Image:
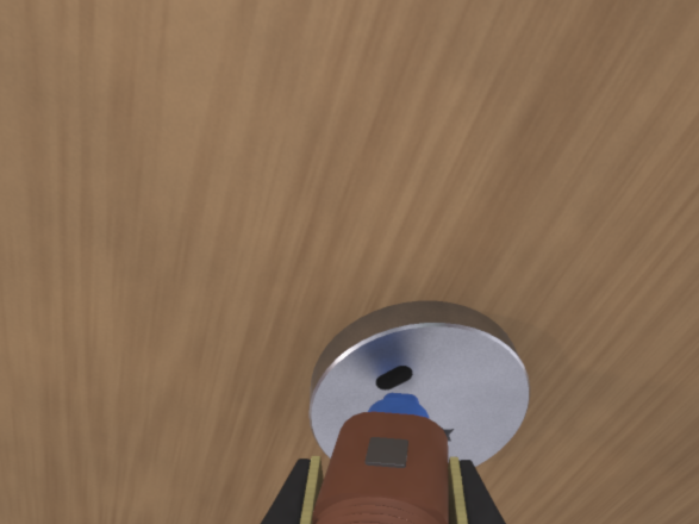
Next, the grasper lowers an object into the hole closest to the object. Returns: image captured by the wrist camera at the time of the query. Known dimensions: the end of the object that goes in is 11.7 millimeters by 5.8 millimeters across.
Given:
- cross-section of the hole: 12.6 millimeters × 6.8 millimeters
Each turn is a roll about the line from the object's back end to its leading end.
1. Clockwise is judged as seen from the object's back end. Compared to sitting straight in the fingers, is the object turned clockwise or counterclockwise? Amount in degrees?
1° clockwise
